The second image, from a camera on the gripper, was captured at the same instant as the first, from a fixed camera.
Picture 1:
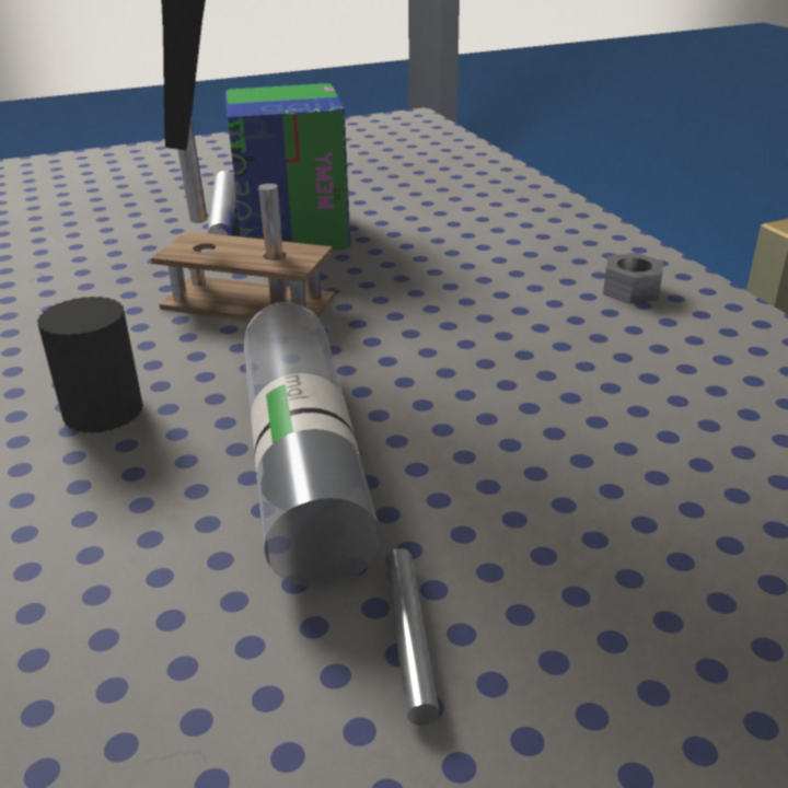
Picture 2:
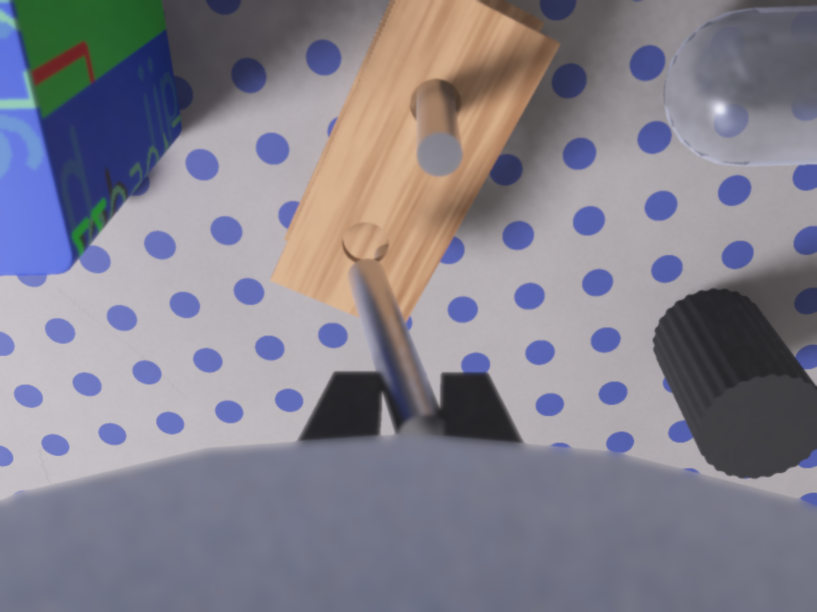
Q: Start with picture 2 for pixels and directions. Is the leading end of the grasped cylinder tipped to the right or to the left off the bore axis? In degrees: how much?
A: Left, 12°
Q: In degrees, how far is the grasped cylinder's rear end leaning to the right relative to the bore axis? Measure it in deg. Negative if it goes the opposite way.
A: 12
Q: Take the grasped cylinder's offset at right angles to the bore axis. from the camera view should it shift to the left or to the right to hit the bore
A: to the left
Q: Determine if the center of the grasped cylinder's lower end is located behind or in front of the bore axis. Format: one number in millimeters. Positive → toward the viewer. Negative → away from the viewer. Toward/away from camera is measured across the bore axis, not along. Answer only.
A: -0.4
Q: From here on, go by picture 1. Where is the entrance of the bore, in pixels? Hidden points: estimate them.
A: (204, 247)
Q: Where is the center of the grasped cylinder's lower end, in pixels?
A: (198, 218)
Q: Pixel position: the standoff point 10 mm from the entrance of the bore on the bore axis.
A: (200, 220)
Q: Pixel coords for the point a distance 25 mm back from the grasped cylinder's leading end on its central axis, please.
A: (187, 152)
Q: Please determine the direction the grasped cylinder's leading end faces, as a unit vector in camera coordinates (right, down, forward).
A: [-0.01, 0.72, 0.70]
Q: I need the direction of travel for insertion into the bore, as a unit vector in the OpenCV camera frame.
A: [0.02, 0.84, 0.54]
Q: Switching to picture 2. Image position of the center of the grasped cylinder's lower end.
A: (366, 275)
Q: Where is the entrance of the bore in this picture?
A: (365, 244)
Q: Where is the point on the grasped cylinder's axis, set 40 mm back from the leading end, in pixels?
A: (420, 427)
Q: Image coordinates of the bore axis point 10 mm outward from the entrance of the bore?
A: (362, 270)
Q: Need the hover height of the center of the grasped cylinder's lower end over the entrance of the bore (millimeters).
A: 11.0 mm
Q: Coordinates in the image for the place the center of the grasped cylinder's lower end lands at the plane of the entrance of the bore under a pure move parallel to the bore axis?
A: (369, 246)
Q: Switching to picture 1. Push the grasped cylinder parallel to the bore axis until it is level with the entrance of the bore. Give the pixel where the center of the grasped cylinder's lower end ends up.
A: (202, 248)
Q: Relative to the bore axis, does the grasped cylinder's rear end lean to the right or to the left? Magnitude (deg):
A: Left, 1°
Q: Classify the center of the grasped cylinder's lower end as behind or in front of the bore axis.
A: In front
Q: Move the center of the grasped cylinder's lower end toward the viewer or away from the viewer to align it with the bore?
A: Away
